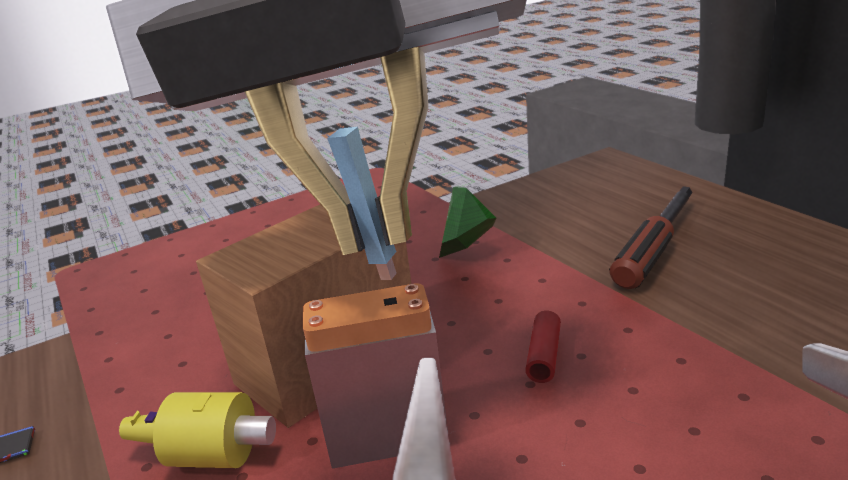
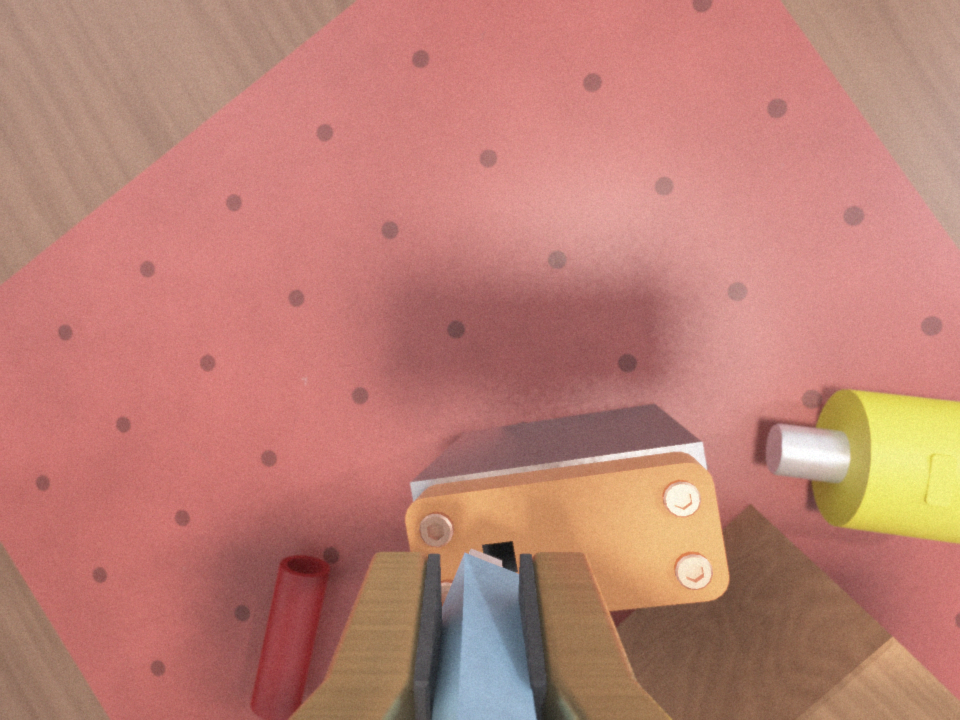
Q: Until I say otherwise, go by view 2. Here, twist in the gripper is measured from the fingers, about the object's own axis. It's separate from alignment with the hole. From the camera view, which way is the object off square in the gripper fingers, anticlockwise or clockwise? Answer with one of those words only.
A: clockwise
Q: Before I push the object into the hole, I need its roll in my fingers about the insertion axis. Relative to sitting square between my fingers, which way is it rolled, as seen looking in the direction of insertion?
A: Clockwise
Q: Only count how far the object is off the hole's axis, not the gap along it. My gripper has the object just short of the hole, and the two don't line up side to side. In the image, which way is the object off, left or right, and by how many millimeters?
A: Left, 2.4 mm
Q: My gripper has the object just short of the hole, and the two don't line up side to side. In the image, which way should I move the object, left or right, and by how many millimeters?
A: Right, 2.4 mm
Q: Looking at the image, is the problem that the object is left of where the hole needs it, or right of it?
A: It's left of it.
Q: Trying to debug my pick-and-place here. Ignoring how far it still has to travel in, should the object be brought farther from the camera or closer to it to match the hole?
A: Farther
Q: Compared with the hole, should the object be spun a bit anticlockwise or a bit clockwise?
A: anticlockwise
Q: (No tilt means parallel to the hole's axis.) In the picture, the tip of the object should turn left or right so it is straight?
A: right
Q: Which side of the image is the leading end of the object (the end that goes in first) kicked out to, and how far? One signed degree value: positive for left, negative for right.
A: 8°
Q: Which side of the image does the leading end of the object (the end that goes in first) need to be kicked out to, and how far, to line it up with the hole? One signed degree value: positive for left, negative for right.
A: -8°
